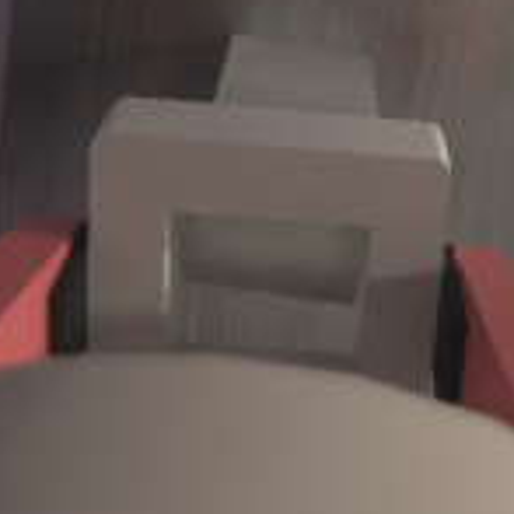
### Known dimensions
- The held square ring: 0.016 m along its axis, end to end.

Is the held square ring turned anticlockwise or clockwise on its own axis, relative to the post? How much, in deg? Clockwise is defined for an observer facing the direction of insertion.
anticlockwise, 5°
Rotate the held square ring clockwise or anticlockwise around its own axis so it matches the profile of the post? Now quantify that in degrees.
clockwise, 5°
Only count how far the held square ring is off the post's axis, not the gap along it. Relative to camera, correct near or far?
Near
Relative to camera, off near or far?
Far
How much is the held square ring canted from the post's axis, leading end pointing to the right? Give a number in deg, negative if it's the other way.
1
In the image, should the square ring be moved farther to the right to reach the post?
Yes
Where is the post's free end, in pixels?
[284, 214]
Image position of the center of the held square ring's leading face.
[270, 263]
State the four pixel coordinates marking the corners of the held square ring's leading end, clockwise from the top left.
[112, 94], [444, 122], [413, 415], [106, 396]
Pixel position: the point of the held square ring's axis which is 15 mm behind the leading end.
[264, 308]
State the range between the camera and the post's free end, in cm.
18.9 cm
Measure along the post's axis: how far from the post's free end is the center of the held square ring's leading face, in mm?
8 mm
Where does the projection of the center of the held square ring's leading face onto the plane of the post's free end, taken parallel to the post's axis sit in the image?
[272, 242]
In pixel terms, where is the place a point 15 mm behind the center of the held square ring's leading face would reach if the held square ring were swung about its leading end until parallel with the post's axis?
[266, 306]
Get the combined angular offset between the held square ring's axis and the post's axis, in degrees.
1°
